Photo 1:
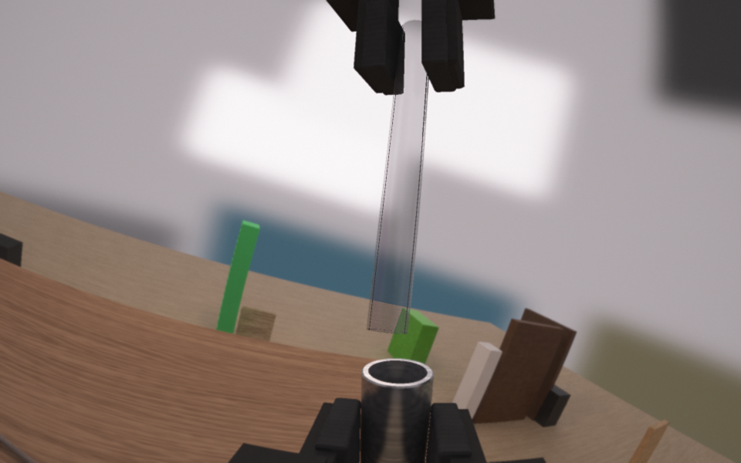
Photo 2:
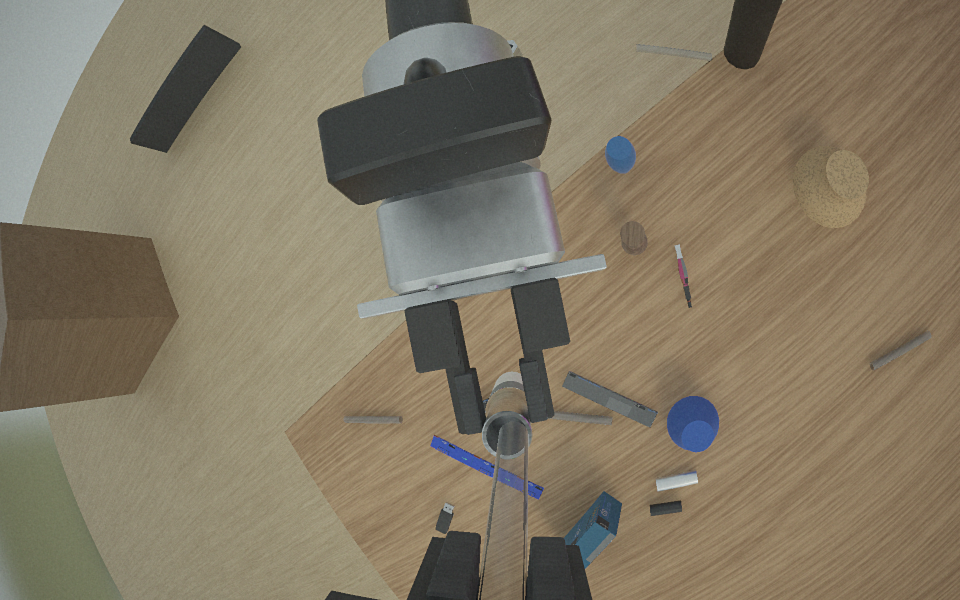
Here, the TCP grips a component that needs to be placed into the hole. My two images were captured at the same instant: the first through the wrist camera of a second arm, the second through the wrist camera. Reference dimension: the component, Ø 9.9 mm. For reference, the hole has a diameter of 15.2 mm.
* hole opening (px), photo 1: (397, 371)
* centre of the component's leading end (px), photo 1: (387, 331)
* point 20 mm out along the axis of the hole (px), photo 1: (401, 295)
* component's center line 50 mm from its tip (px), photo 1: (406, 139)
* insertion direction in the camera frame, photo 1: [-0.03, 1.00, 0.03]
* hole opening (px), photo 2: (507, 435)
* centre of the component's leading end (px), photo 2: (513, 434)
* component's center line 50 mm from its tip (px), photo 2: (507, 524)
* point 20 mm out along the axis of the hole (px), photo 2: (505, 449)
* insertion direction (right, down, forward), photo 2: [0.06, 0.06, 1.00]
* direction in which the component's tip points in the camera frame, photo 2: [0.07, -0.18, 0.98]
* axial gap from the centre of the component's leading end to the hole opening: 11.6 mm
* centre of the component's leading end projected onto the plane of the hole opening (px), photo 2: (513, 427)
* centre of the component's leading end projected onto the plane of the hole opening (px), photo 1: (385, 374)
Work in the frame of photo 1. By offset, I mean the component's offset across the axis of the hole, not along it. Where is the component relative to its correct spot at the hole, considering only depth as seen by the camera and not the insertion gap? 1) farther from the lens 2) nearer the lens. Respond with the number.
2
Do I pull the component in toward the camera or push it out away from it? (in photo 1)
Push it out away from the camera, 2.5 mm.
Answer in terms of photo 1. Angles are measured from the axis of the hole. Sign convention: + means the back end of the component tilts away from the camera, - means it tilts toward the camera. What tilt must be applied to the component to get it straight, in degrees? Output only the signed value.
-13
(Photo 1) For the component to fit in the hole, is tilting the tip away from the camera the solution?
Yes
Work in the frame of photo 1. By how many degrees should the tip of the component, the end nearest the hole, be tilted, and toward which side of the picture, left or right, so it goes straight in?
4° to the right
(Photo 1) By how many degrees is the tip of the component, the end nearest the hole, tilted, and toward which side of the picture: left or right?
4° to the left
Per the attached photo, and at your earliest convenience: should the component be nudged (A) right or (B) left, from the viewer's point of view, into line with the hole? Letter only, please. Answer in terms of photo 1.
A
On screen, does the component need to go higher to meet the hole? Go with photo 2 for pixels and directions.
No
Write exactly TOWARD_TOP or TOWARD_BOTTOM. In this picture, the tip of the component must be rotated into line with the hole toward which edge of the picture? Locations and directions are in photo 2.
TOWARD_BOTTOM
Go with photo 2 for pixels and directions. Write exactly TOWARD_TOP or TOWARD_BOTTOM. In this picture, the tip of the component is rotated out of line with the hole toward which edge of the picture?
TOWARD_TOP
